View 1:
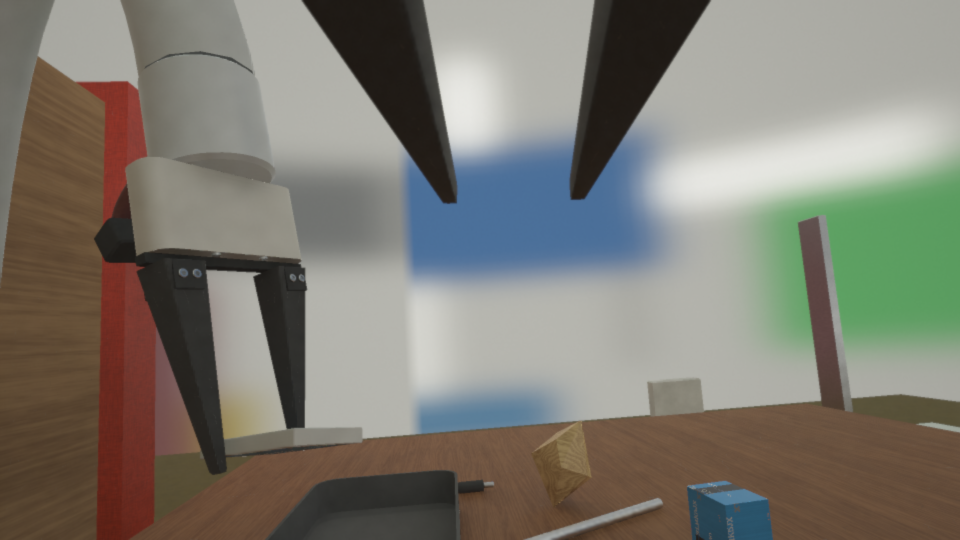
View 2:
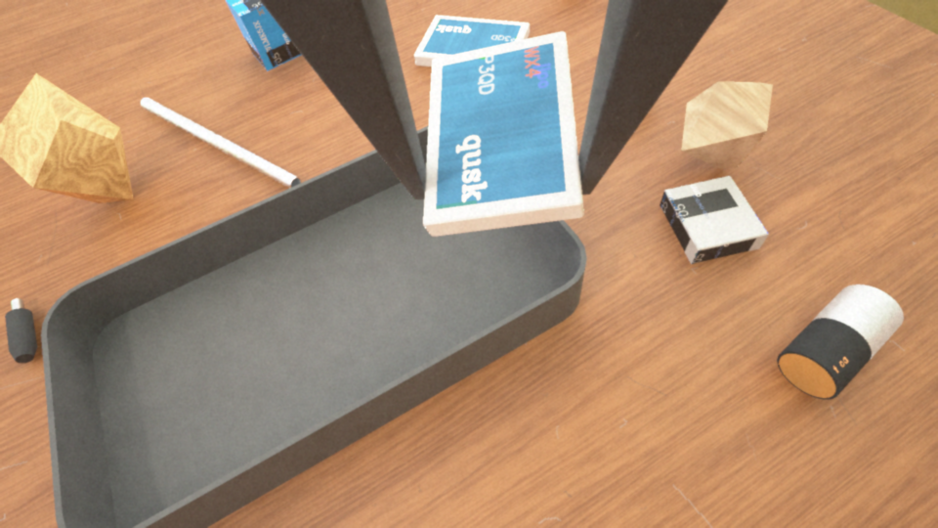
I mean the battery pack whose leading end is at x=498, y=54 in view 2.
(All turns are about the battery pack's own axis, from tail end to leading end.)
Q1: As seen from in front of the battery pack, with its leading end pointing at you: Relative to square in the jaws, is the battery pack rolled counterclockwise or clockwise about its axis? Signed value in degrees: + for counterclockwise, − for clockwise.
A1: -12
